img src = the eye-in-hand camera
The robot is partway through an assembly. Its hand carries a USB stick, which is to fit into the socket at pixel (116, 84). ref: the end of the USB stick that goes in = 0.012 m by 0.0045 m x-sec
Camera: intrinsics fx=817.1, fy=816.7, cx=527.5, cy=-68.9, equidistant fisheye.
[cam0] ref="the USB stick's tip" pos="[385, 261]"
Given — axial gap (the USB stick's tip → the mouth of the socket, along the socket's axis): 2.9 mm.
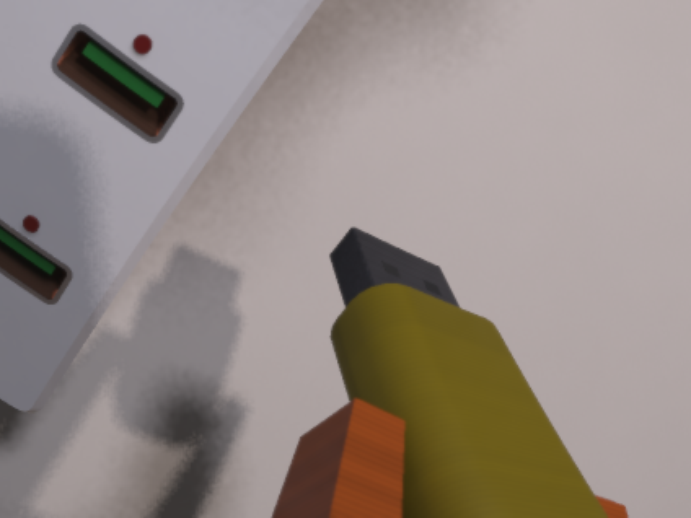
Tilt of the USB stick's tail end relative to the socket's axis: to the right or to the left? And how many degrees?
11° right
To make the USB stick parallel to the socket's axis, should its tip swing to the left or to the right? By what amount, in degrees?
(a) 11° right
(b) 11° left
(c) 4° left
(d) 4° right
a
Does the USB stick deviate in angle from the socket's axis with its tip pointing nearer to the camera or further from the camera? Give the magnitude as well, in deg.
5° nearer
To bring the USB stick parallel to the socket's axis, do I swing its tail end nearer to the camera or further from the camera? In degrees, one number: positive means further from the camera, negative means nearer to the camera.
-5
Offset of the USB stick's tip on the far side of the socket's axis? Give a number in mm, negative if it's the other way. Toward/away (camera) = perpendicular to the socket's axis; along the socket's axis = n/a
11.3
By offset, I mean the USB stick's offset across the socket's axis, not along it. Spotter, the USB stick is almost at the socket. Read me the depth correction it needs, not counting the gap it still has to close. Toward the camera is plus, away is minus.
+11.3 mm
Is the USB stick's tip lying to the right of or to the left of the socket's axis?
right
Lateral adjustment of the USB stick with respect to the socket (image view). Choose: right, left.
Left
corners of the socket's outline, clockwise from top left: [79, 27], [180, 101], [154, 139], [54, 67]
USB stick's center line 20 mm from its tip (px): [441, 392]
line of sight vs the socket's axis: 24°
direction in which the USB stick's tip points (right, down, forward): [-0.37, -0.26, 0.89]
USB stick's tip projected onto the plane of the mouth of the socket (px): [383, 248]
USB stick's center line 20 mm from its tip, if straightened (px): [404, 375]
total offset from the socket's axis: 33.3 mm
